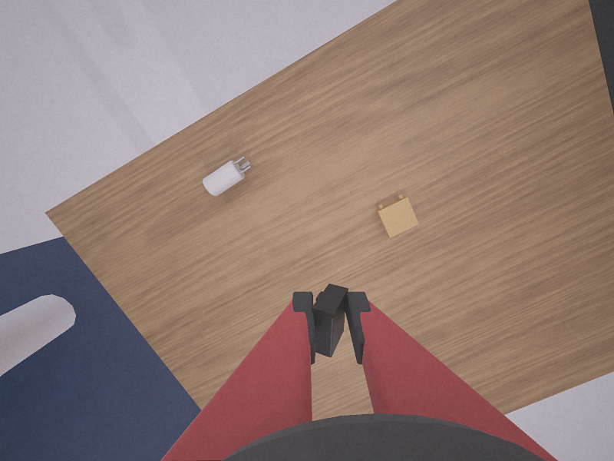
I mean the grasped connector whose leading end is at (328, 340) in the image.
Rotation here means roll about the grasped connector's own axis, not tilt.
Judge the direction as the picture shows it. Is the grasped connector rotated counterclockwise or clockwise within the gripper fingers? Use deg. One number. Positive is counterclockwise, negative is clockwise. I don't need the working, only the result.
-25
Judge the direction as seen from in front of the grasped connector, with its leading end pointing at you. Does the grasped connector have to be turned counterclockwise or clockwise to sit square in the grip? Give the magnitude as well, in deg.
clockwise, 25°
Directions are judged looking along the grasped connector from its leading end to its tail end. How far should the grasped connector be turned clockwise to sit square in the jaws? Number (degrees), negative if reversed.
25
